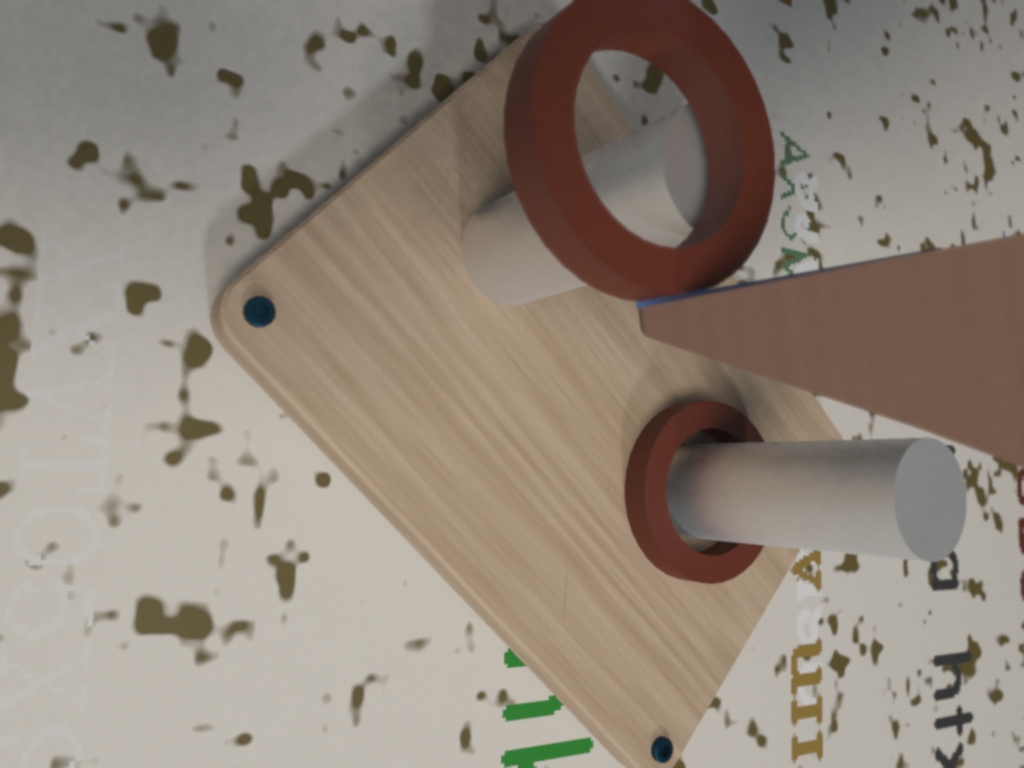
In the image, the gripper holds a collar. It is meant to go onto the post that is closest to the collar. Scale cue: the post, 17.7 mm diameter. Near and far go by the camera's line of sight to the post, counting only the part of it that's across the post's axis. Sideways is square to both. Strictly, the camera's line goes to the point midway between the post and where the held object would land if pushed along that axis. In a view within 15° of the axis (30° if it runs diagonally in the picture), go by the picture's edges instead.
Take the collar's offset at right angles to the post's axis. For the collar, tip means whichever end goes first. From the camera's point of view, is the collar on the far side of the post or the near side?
The near side

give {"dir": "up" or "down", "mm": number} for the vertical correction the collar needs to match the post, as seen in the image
{"dir": "down", "mm": 6}

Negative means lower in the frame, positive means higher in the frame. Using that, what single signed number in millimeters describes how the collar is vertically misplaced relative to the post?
+6 mm

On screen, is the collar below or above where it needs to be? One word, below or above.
above
